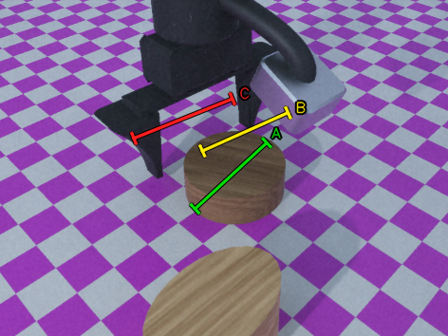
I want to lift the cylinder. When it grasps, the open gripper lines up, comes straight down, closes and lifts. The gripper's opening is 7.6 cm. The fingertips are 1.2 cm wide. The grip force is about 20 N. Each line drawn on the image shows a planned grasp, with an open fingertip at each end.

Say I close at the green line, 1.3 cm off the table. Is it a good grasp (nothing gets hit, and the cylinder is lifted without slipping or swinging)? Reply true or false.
true
